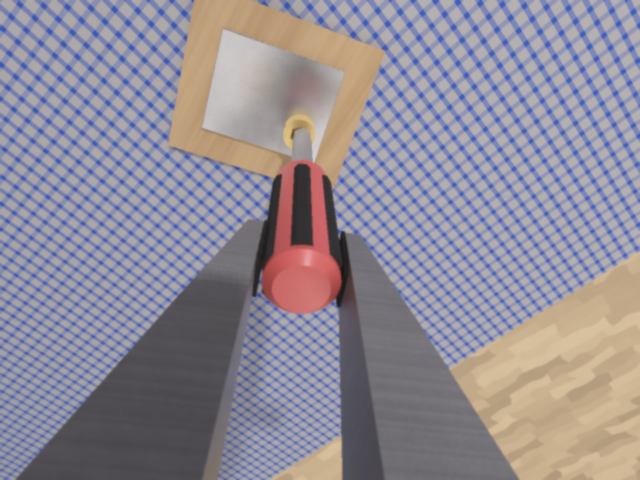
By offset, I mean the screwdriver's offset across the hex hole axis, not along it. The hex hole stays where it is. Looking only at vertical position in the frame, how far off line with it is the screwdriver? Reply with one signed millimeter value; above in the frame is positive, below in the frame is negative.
+1 mm
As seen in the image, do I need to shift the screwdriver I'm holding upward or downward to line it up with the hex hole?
downward
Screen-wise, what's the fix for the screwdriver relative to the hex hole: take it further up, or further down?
Take it further down on the screen.
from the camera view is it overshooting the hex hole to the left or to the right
to the right
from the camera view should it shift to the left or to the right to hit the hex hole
to the left
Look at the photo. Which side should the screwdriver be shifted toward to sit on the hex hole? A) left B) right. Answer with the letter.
A
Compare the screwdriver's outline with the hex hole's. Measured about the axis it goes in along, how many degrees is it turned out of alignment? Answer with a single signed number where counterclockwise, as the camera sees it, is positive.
+10 degrees
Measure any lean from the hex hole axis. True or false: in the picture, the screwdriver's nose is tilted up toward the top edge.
True
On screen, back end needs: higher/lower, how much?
Higher, 2°
